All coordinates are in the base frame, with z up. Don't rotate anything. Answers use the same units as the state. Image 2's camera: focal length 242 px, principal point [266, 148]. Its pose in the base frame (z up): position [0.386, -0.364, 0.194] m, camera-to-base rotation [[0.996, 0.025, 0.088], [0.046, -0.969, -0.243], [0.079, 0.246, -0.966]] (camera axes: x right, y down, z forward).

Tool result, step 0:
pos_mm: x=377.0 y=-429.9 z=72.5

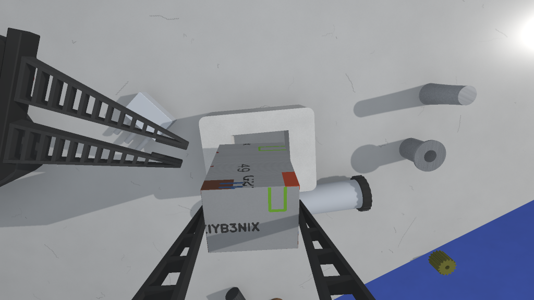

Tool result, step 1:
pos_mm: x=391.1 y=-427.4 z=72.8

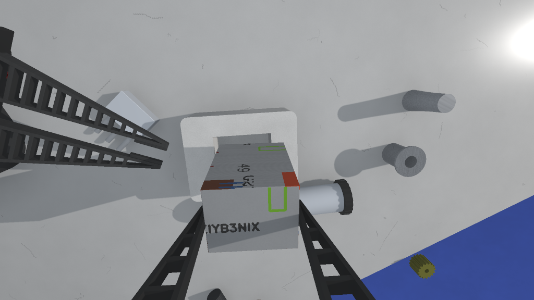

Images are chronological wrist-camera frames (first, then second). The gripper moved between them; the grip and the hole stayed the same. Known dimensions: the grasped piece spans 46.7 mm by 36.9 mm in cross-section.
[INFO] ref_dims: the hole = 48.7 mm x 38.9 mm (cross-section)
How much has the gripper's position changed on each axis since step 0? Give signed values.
x=14.1 y=2.5 z=0.3

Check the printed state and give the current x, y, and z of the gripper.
x=391.1 y=-427.4 z=72.8

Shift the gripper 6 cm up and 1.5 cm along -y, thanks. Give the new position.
x=391.1 y=-442.4 z=132.8

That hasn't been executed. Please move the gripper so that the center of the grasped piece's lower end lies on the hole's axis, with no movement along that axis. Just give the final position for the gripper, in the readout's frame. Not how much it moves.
x=384.1 y=-427.9 z=72.8
